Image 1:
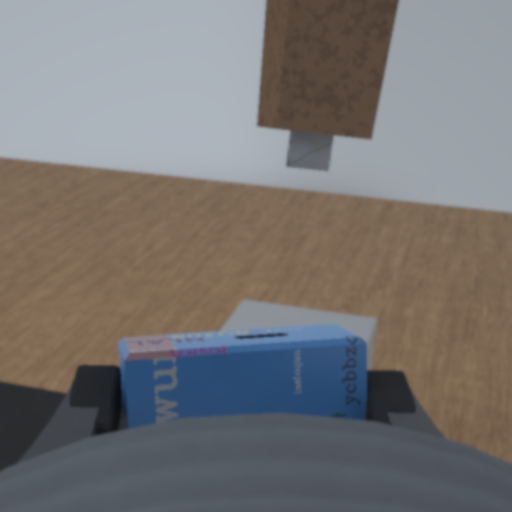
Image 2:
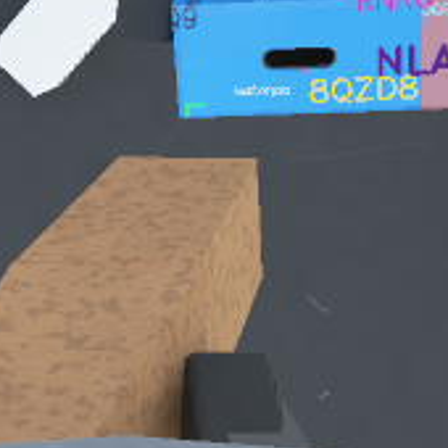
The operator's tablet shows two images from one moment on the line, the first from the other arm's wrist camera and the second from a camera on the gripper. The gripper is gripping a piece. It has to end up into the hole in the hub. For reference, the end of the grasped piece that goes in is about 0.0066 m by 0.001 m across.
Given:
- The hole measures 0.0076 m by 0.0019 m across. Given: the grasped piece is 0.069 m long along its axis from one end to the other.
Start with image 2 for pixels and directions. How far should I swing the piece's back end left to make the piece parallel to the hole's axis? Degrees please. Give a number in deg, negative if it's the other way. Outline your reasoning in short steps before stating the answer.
Tip at [202, 198]
30 mm back along its center line: [122, 323]
If it were straight, that would be at [169, 348]
The difference has a component of 49.8 px left
At about 11.47 px/mm, that's 49.8 / 11.47 = 4.3 mm
Its back end leans asin(4.3 / 30) = 8° that way, so its tip points right
Answer: -8
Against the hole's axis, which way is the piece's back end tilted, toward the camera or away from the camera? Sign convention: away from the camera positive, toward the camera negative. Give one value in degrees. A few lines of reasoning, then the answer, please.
Tip at [202, 198]
30 mm back along its center line: [122, 323]
If it were straight, that would be at [169, 348]
The difference has a component of 14.9 px toward the camera
At about 9.77 px/mm, that's 14.9 / 9.77 = 1.5 mm
Its back end leans asin(1.5 / 30) = 3° that way, so its tip points away from the camera
Answer: -3
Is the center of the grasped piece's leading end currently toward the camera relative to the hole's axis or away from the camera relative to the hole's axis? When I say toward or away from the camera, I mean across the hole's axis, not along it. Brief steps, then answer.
Image 2: tip at [202, 198], hole at [299, 58]
Image 1: tip at [307, 169], hole at [261, 336]
Let g be the gap along the axis, d the offset away from image 2's camera, and s the offset to the right in image 2
s ≈ -7.5 mm
In image 2 it looks 14.9 mm out along the axis: 0.36 g + 0.93 d + 0.05 s = 14.9
In image 1 it looks 24.5 mm out along the axis: 0.98 g + 0.19 d = 24.5
Solving: g = 23.6 mm, d = 7.3 mm
Answer: Away
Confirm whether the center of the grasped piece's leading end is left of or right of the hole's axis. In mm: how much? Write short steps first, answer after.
Tip at [202, 198], hole at [299, 58]
Gap along the axis ≈ 23.6 mm
Pushed straight in, it lands at [222, 107]
Its miss has a component of 66.7 px left
Scale that way ≈ 8.93 px/mm
Offset = 66.7 / 8.93 = 7.5 mm
Answer: Left, 7.5 mm
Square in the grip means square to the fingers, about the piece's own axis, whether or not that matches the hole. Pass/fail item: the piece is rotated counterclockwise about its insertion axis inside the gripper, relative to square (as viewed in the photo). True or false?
True
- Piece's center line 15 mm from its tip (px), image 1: [321, 62]
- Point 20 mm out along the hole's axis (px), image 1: [258, 196]
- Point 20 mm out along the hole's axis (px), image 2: [289, 131]
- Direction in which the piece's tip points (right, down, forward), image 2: [0.33, -0.45, 0.83]
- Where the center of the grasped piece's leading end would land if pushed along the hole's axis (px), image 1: [309, 325]
